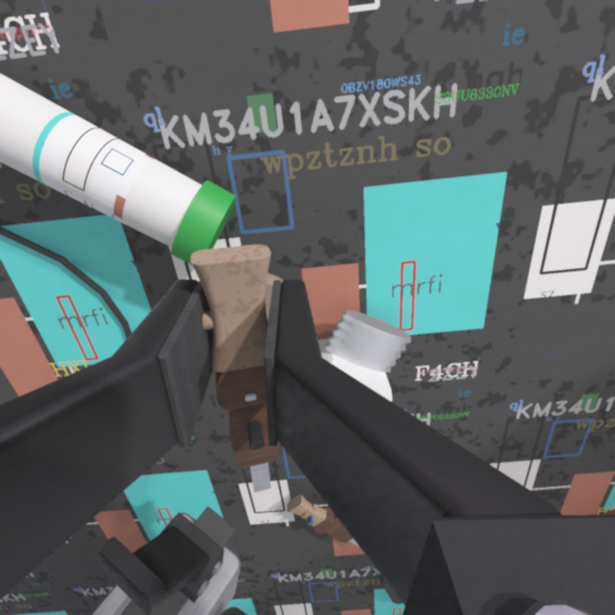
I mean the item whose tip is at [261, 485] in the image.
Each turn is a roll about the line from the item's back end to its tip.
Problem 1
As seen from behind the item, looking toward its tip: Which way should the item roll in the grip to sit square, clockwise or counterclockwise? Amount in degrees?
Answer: clockwise, 13°
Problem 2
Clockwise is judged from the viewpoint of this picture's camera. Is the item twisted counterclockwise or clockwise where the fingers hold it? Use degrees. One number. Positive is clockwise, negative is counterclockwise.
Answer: -13
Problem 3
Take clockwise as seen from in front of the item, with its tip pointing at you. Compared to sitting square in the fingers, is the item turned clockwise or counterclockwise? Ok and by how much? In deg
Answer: clockwise, 13°
